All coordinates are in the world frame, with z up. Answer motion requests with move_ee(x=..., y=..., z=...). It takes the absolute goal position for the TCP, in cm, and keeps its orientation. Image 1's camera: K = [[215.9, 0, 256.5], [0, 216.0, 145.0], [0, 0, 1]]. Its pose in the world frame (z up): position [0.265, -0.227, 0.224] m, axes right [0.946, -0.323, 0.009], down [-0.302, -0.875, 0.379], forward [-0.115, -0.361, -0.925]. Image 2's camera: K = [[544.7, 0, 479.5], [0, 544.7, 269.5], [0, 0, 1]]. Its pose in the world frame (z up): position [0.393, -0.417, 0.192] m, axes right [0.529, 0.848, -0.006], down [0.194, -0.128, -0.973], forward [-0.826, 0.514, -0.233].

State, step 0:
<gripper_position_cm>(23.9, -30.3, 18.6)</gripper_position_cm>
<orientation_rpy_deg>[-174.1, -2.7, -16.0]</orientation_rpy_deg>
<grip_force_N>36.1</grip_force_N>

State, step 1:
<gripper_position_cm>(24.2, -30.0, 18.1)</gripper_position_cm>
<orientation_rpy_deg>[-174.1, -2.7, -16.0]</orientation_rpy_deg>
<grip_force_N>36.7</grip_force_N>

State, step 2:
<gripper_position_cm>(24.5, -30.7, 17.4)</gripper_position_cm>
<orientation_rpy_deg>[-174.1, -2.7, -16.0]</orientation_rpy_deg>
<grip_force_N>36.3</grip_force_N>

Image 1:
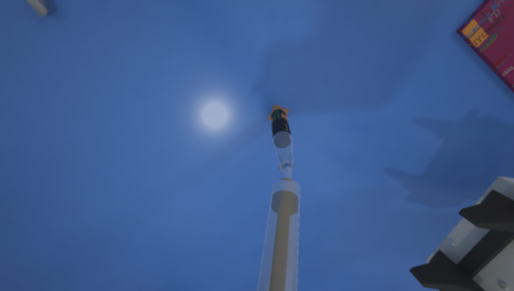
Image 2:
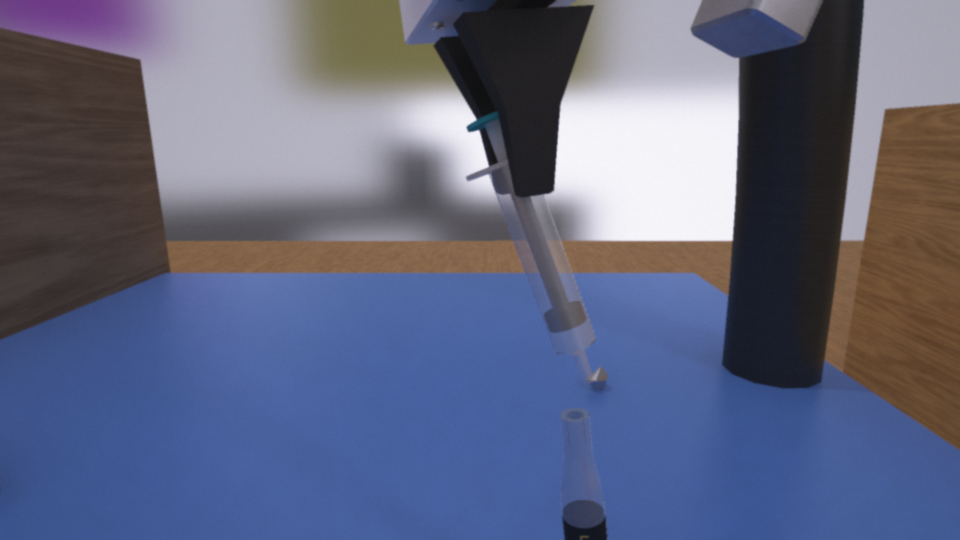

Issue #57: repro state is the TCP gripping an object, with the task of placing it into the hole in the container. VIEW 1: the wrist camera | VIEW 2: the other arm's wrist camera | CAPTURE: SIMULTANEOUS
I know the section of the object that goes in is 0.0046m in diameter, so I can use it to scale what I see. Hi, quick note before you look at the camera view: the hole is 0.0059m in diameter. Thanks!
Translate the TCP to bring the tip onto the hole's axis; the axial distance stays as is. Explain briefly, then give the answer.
Now at (24.5, -30.7, 17.4)
Move by (-0.2, -0.6, -0.1)
x: 24.5 - 0.2 = 24.3
y: -30.7 - 0.6 = -31.3
z: 17.4 - 0.1 = 17.3
=> move_ee(x=24.3, y=-31.3, z=17.3)

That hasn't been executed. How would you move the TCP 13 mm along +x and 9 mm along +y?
move_ee(x=25.8, y=-29.8, z=17.4)

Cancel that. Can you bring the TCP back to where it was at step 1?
move_ee(x=24.2, y=-30.0, z=18.1)
